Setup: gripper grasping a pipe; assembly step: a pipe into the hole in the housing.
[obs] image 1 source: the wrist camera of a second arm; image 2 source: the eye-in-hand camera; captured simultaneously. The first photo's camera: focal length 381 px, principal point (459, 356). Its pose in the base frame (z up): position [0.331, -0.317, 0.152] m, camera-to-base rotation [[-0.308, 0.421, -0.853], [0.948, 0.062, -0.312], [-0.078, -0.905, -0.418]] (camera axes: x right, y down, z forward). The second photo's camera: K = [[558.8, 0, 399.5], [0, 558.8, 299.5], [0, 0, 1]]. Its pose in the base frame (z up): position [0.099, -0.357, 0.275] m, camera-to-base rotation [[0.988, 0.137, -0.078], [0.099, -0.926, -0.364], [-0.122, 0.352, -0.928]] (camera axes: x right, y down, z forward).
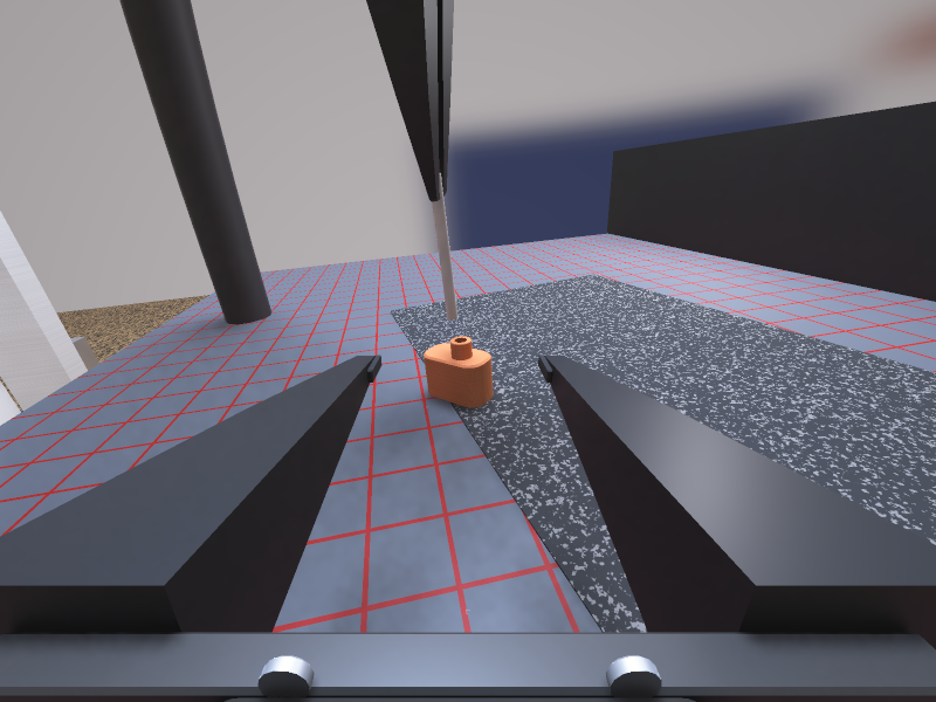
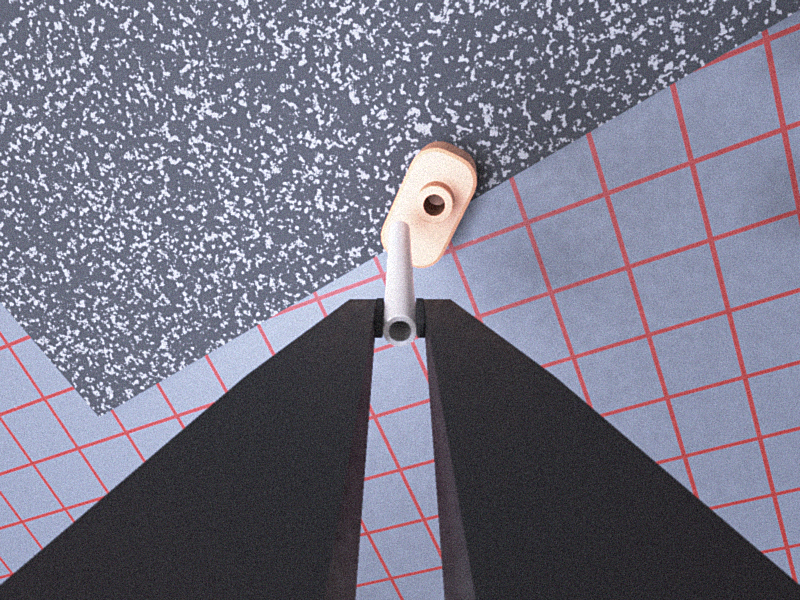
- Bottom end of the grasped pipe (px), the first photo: (452, 317)
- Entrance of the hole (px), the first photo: (460, 340)
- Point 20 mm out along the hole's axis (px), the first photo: (458, 314)
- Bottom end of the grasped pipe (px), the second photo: (400, 230)
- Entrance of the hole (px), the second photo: (434, 205)
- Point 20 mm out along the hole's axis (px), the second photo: (430, 215)
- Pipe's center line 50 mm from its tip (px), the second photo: (400, 268)
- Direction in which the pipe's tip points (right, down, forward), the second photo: [0.00, -0.36, 0.93]
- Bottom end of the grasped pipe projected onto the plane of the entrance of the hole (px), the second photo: (403, 223)
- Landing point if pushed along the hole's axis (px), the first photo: (454, 333)
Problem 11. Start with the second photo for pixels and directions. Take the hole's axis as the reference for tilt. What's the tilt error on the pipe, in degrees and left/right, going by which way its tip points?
7° left
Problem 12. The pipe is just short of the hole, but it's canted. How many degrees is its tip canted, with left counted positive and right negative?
+7°
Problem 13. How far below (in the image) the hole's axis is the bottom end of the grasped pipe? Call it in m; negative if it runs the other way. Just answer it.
0.008
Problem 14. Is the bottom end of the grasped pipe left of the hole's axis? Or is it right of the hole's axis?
Left
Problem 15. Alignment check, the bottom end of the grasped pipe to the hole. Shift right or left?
Right
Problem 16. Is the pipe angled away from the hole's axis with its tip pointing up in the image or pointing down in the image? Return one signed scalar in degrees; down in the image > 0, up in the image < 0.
0
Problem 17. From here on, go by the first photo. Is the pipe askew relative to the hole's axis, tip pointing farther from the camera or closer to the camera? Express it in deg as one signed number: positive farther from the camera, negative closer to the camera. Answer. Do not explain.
7
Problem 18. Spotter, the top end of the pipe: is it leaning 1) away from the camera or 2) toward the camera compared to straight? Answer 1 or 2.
2
